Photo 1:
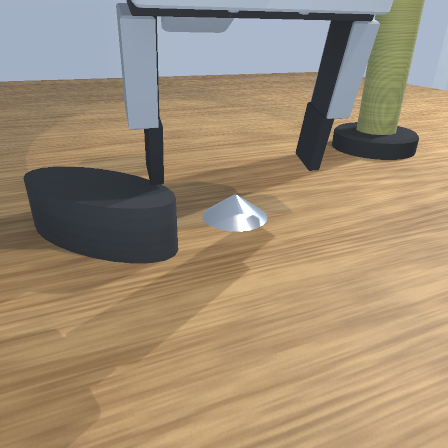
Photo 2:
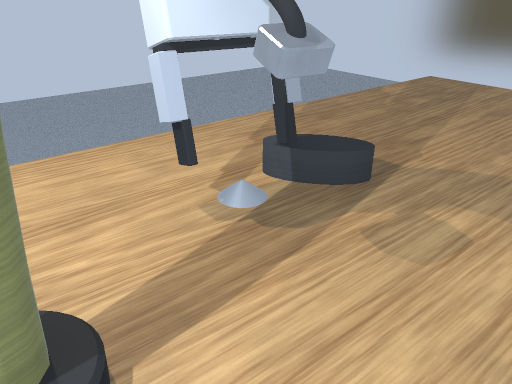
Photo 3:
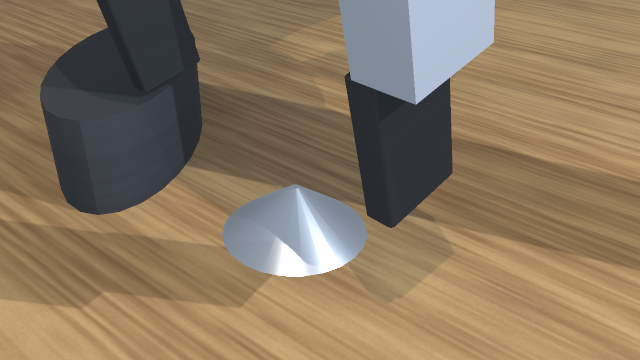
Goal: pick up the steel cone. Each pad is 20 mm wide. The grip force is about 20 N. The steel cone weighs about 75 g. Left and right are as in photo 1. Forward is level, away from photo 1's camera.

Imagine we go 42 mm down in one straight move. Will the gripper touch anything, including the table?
Yes.
